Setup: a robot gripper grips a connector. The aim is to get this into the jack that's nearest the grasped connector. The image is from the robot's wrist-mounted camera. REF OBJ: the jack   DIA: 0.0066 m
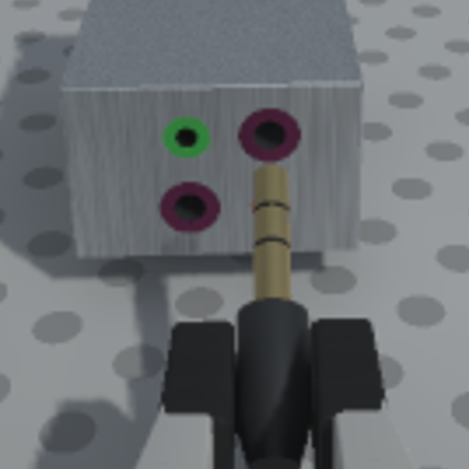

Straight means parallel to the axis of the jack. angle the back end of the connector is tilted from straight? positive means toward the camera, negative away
-20°

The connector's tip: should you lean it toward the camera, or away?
away

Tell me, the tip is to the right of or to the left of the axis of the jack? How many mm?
0.0 mm

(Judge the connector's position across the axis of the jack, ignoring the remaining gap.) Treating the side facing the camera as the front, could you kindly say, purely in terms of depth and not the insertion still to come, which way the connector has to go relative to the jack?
Toward the back

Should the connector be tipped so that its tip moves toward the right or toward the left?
Its tip should move toward the left.

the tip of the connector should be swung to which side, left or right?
left

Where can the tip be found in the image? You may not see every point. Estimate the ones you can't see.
[270, 171]

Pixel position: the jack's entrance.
[269, 135]

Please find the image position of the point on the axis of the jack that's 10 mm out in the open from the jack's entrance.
[270, 161]

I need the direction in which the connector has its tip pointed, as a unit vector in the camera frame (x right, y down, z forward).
[-0.02, -0.68, 0.73]

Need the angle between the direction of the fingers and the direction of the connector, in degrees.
30°

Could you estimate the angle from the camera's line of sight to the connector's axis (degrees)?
52°

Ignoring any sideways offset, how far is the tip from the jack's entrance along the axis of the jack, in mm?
17.4 mm

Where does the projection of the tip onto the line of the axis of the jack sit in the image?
[271, 183]

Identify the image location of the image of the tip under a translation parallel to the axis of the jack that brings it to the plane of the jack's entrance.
[268, 124]

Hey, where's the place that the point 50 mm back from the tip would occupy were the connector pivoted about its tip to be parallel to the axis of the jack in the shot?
[279, 360]
